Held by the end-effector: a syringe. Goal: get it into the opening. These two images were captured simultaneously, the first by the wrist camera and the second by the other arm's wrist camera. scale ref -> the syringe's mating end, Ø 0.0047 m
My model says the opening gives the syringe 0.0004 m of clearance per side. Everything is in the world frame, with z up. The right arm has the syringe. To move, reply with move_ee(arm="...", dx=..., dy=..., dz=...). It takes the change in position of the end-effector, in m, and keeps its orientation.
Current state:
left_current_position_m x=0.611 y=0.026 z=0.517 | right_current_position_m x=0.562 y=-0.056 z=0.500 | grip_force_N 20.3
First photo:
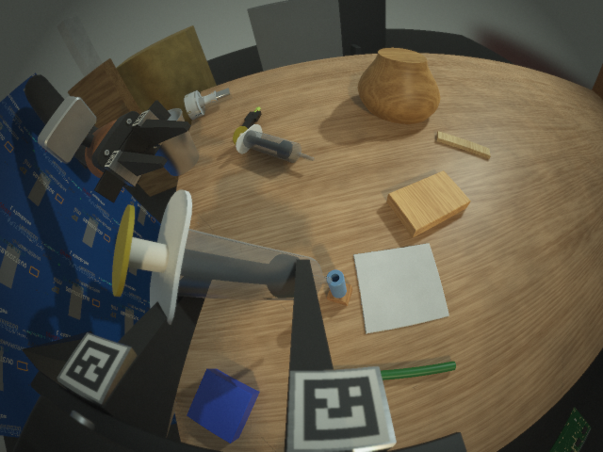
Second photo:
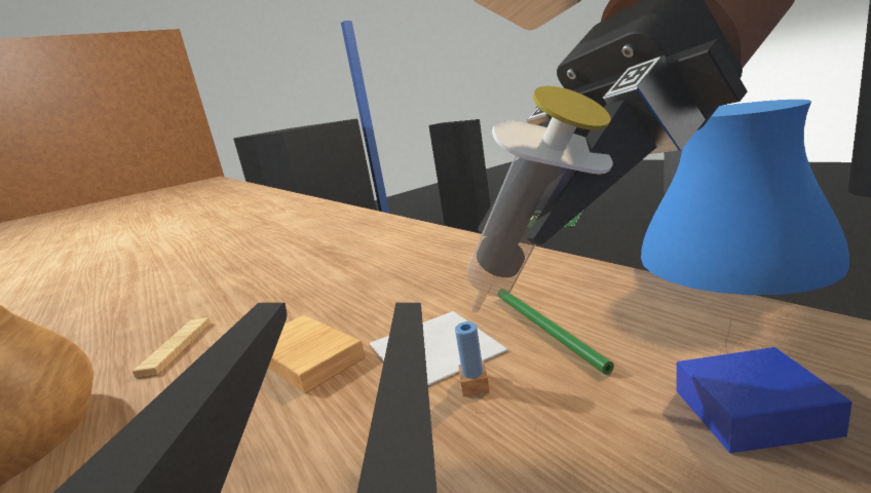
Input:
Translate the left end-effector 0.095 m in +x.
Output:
move_ee(arm="left", dx=0.095, dy=0.000, dz=0.000)
